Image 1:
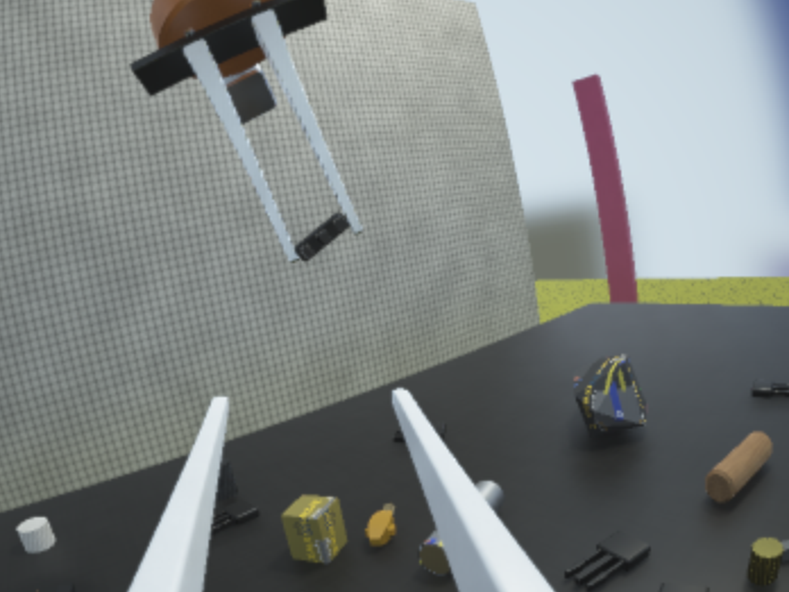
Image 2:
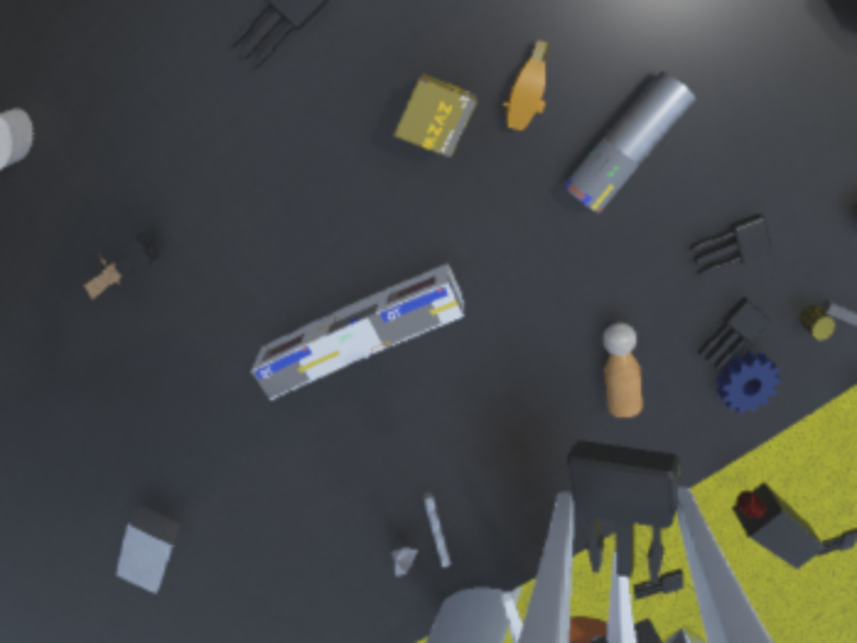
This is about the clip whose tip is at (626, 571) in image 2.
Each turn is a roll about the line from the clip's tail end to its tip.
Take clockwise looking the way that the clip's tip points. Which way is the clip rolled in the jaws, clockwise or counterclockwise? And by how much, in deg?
clockwise, 16 deg
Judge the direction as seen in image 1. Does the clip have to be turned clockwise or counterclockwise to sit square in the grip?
clockwise
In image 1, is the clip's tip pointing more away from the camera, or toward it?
toward
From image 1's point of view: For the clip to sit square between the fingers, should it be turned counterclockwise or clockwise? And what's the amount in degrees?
clockwise, 16 deg
